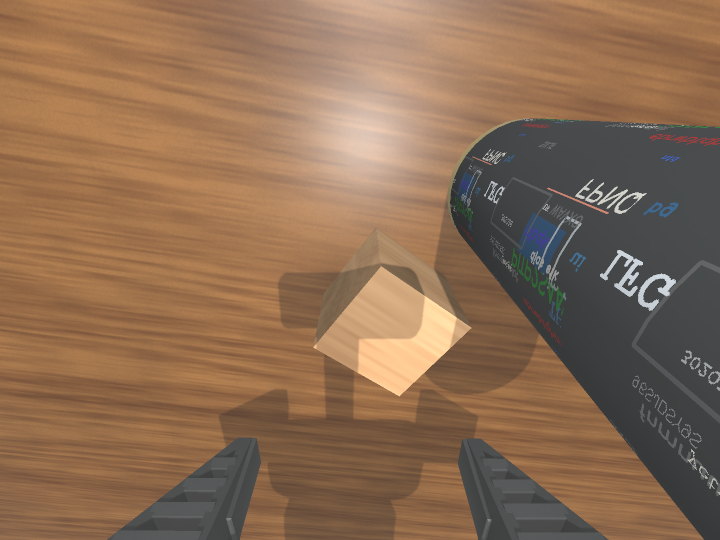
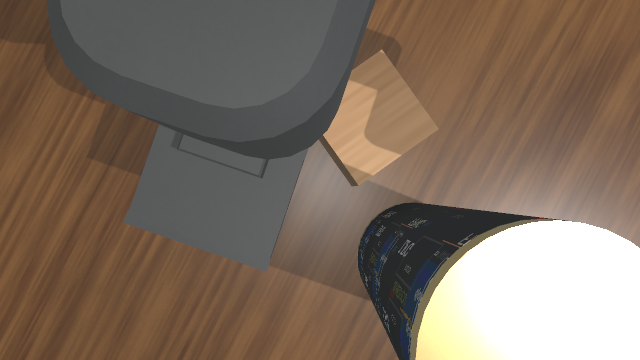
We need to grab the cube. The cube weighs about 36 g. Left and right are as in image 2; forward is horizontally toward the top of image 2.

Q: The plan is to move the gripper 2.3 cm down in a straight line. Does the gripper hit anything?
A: No
